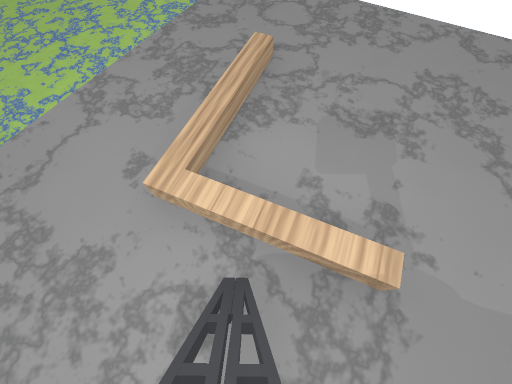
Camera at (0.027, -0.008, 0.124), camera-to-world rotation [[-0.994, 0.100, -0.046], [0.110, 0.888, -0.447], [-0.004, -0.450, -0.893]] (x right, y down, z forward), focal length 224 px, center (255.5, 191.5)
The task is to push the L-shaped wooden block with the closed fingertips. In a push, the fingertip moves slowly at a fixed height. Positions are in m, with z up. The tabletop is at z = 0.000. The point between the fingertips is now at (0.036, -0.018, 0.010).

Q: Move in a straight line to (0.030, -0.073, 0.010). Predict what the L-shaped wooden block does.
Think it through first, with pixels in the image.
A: The push goes from (236, 281) to (239, 180).
In the image, it goes mostly up.
The center of mass is at (242, 148).
The push's line passes through the center of mass.
Pushing up, through the center of mass, slides it with almost no turn.
Answer: It slides along with almost no turn.

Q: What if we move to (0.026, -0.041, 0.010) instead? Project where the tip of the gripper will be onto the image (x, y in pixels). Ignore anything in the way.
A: (251, 232)

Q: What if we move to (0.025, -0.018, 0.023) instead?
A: (258, 276)
